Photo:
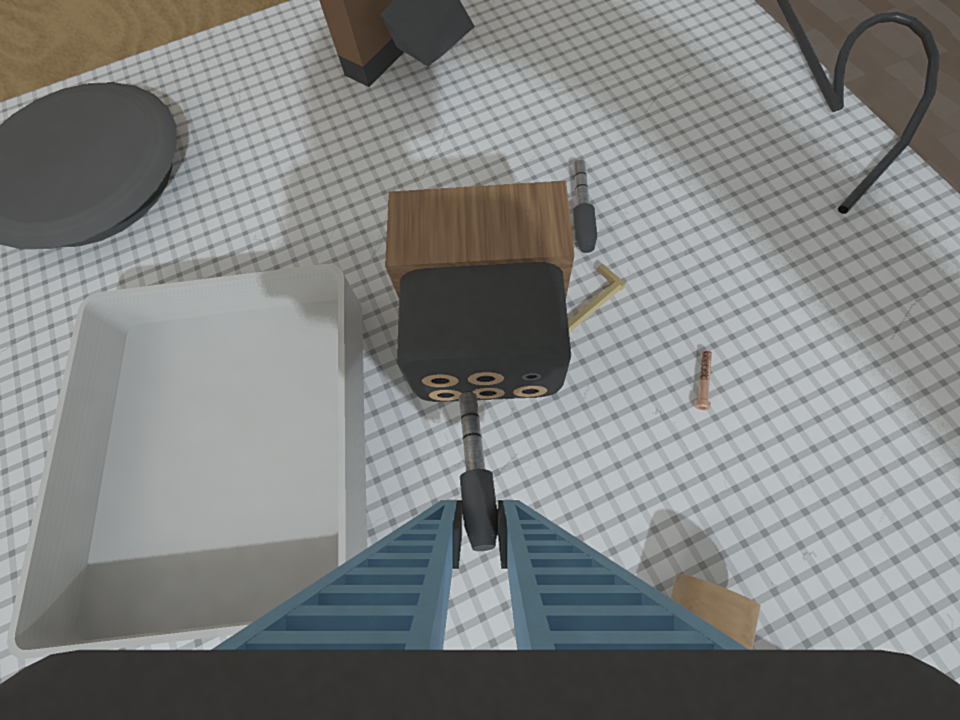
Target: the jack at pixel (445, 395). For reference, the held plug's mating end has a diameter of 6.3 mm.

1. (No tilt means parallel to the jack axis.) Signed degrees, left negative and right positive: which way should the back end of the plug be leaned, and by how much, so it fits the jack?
-4°
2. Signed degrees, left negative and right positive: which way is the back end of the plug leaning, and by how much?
+4°
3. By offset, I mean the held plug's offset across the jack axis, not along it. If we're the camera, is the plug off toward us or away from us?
toward us
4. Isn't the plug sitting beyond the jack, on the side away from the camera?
No
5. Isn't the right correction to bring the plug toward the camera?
No
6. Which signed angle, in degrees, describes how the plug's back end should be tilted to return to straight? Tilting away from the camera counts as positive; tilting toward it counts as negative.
+12°
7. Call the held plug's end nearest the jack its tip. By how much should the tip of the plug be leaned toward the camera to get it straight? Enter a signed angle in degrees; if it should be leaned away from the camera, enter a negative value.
12°
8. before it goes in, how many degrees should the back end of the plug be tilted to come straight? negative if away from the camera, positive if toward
-12°
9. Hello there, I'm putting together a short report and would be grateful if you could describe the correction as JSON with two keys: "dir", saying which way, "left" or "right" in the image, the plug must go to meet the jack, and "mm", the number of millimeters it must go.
{"dir": "left", "mm": 7.8}
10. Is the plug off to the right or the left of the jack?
It's off to the right.
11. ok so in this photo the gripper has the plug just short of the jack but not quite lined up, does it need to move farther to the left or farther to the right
farther to the left
